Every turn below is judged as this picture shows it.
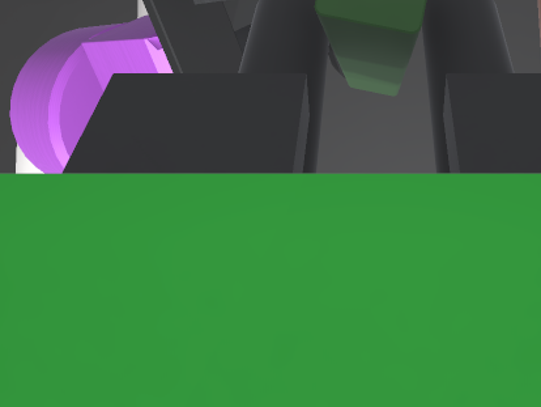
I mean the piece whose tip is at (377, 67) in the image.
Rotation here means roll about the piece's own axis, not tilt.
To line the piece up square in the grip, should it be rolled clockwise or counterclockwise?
Counterclockwise
